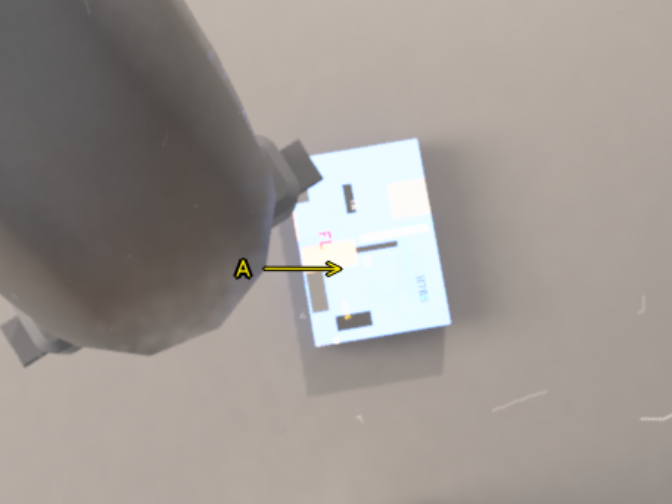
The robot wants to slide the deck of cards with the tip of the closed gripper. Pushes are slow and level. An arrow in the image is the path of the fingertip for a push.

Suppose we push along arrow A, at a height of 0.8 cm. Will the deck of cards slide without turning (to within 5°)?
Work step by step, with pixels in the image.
The push goes from [264, 268] to [339, 268].
In the image, it goes mostly right.
The center of mass is at [366, 243].
The push's line passes below the center of mass.
Pushing right, below the center of mass, turns it counterclockwise.
Answer: No.
